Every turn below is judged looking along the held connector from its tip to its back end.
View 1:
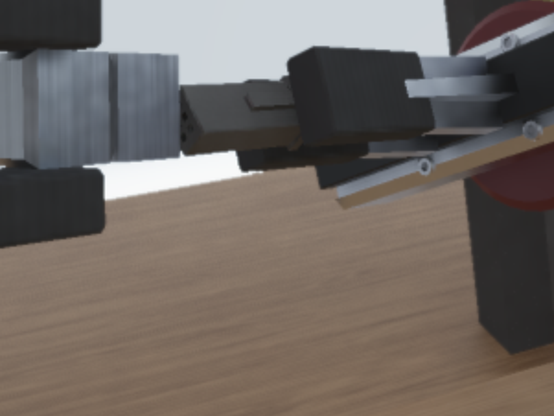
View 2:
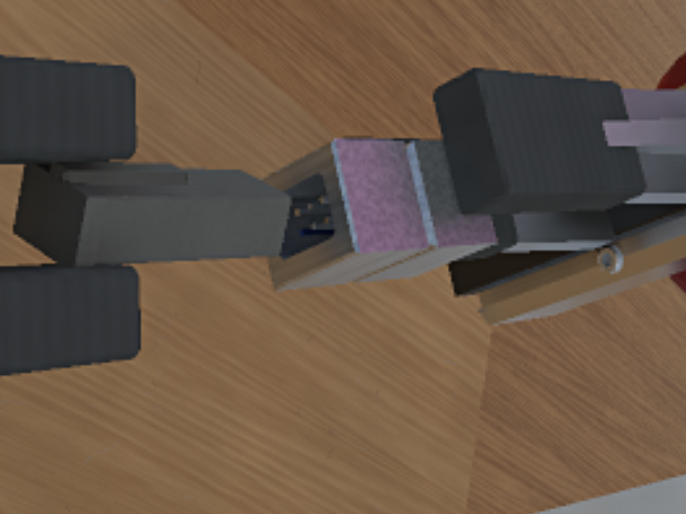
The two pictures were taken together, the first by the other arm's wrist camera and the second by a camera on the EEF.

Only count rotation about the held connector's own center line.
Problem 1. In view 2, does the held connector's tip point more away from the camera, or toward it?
away
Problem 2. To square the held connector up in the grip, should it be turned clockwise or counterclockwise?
clockwise
